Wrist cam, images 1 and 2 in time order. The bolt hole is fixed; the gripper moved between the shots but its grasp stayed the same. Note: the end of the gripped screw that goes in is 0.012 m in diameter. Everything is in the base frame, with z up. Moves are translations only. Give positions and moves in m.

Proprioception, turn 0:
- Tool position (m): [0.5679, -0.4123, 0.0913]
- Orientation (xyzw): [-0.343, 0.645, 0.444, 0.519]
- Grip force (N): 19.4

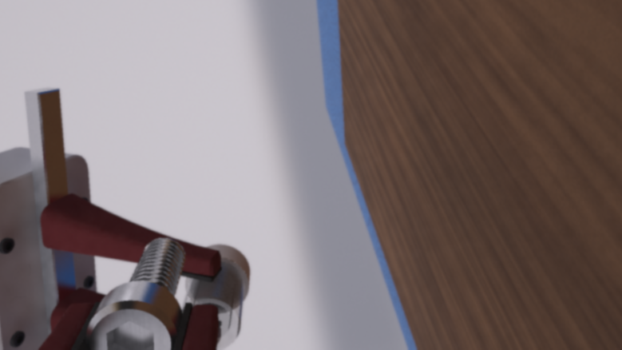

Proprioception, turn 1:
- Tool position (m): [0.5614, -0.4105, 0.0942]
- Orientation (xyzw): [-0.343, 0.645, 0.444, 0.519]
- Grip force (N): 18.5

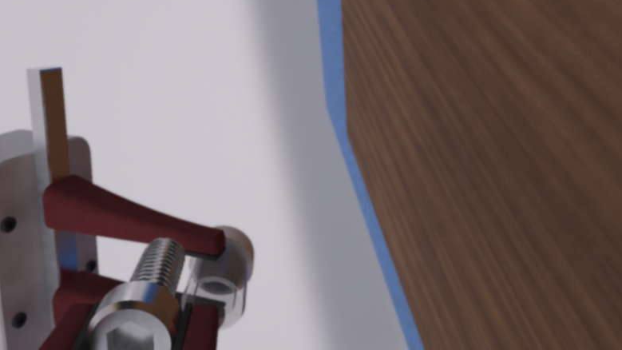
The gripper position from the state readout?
[0.5614, -0.4105, 0.0942]
